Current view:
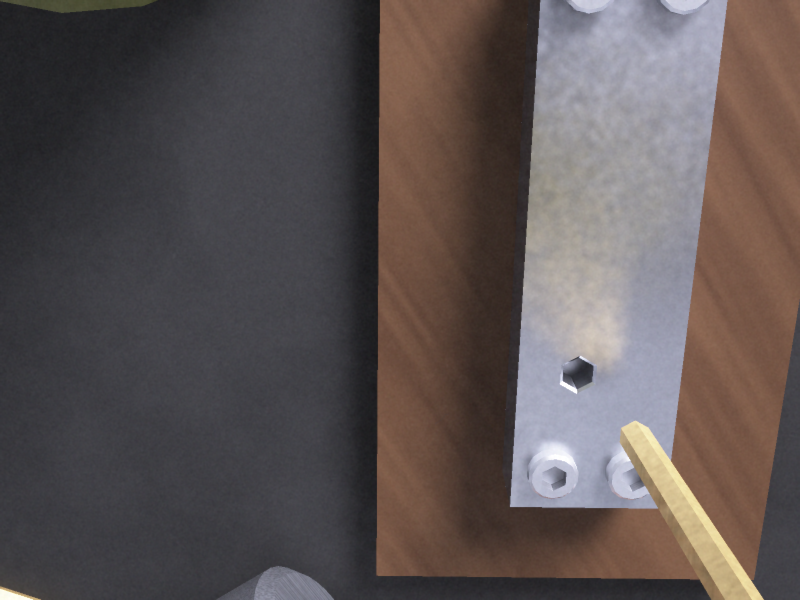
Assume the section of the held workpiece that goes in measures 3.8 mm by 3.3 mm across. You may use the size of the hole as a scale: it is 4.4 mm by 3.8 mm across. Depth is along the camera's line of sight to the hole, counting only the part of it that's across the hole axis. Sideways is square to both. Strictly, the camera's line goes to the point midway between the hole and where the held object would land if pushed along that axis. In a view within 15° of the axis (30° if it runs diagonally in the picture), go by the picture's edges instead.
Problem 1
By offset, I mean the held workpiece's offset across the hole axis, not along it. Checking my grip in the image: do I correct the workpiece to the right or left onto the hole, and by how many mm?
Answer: Left, 3 mm
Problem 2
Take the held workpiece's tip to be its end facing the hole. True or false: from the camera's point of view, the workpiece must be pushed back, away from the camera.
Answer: False
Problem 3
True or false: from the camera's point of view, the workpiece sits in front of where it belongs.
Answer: False
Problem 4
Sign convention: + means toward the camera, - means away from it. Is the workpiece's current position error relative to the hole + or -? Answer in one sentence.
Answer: The error is -.
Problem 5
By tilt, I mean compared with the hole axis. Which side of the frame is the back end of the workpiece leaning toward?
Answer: Right
